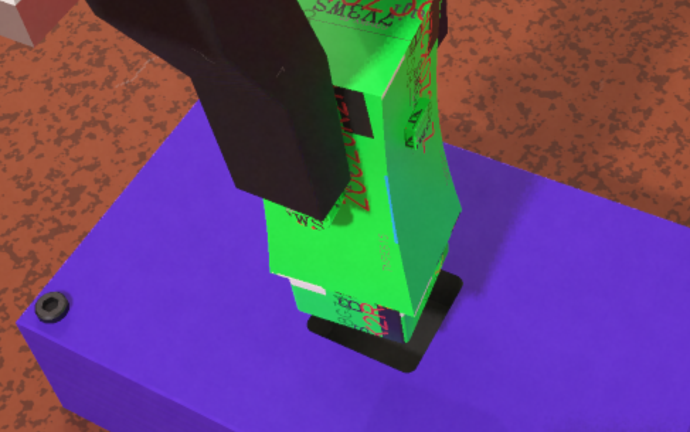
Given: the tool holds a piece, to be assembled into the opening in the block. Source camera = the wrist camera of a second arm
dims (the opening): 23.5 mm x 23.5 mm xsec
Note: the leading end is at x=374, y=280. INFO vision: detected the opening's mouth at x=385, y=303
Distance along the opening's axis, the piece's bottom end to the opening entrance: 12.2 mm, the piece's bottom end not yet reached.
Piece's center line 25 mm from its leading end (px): x=358, y=199
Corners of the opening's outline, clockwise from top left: x=361, y=237, x=466, y=279, x=411, y=376, x=302, y=328
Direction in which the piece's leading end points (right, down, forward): [0.13, 0.67, 0.74]
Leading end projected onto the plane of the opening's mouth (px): x=379, y=316
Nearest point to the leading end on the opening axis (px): x=380, y=267

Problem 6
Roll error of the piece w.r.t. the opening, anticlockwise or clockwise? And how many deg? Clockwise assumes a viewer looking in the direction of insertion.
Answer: 5.5° anticlockwise

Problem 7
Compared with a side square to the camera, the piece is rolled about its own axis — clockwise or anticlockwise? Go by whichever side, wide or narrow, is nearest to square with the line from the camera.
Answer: Clockwise

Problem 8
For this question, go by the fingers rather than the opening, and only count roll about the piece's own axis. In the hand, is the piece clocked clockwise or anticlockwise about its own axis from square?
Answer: Anticlockwise

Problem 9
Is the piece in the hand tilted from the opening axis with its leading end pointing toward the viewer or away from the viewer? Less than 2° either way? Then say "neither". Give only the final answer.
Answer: neither

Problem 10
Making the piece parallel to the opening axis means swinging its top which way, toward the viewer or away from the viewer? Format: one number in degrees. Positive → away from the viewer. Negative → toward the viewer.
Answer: +0.6

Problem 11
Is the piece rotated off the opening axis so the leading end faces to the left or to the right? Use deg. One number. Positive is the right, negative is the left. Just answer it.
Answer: +1.3

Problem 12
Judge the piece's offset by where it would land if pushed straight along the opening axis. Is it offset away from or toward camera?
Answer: Toward
